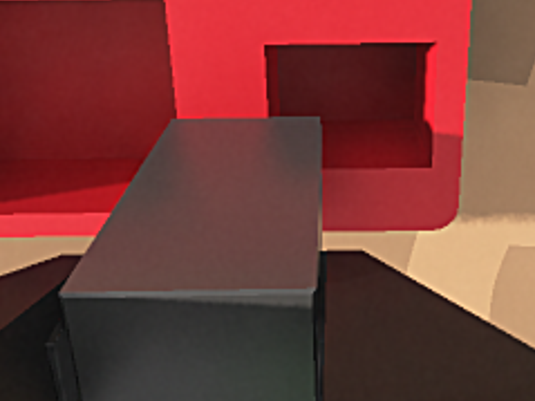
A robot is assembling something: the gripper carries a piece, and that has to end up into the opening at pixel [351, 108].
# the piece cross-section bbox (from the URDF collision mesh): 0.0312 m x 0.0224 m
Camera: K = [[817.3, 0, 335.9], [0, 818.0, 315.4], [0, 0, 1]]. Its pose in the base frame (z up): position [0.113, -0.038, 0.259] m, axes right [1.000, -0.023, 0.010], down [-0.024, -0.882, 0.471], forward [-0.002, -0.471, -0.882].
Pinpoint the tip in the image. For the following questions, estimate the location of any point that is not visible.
(249, 168)

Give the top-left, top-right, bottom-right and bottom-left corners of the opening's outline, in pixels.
(264, 44), (437, 41), (432, 167), (270, 170)

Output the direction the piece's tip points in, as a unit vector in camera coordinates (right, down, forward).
[-0.01, -0.47, 0.88]

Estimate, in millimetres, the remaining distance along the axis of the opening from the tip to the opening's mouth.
Can't tell exactly when looking along the axis: about 0 to 3 mm. A look from the side would settle it.

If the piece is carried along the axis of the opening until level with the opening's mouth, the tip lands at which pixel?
(249, 167)

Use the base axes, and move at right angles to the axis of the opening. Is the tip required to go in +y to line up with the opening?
yes

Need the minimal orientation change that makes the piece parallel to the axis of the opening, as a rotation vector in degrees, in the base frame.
[0, 0, 0]

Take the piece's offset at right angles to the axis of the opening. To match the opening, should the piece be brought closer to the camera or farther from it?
Closer

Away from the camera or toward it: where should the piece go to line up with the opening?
Toward it

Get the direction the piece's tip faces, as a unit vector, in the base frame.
[0.00, 0.00, -1.00]

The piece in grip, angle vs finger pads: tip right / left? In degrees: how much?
0°

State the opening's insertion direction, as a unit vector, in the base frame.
[0.00, 0.00, -1.00]

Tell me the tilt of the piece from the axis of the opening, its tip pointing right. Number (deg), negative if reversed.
0
